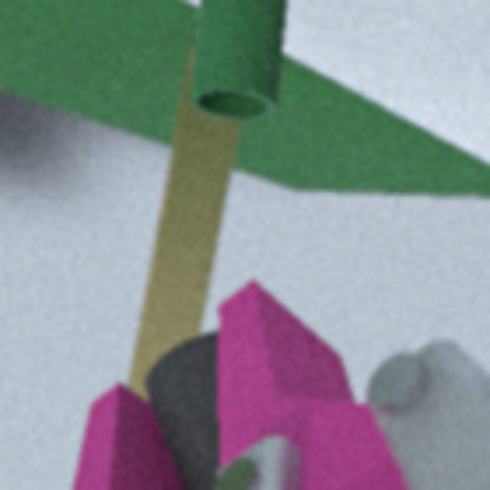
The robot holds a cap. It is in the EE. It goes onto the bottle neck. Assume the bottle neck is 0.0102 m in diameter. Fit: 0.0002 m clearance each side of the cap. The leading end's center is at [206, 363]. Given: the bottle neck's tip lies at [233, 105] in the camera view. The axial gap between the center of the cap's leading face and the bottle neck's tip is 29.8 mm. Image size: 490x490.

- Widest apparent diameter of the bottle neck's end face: 89 px
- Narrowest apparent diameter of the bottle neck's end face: 31 px
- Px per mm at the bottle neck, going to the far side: 3.1
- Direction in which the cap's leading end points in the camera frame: [-0.35, -0.84, 0.41]
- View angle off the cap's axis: 64°
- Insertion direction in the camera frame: [0.11, -0.99, 0.08]
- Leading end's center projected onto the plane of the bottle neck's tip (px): [234, 102]

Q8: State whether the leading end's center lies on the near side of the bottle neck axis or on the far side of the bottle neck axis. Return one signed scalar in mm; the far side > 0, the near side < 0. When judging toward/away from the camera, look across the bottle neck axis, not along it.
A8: -0.8

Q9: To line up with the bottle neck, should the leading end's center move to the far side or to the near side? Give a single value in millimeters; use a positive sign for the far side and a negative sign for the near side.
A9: 0.8

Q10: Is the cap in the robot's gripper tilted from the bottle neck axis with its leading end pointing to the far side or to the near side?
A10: Far side

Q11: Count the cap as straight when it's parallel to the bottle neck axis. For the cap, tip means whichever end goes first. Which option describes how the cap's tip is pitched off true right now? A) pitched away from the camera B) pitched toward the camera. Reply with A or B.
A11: A

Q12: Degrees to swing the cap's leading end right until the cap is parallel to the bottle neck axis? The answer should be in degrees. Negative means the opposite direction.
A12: 26
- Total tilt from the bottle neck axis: 34°
